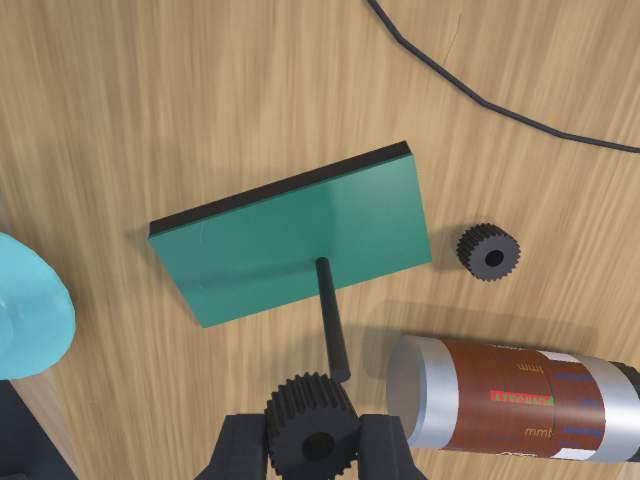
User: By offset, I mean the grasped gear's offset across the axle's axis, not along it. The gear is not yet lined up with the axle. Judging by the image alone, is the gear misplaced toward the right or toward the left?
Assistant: Toward the left

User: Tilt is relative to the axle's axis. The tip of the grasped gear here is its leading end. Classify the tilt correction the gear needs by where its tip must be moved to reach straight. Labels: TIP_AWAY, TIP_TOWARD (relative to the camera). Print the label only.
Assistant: TIP_TOWARD

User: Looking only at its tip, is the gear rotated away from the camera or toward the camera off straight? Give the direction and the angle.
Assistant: Away from the camera, 14°

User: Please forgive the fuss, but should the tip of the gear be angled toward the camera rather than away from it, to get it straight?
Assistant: Yes

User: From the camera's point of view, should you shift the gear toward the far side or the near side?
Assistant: The far side

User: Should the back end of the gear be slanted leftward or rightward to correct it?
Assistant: It should be slanted leftward.

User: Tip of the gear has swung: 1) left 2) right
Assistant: 1

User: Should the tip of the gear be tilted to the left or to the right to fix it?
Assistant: The tip should be tilted to the right.
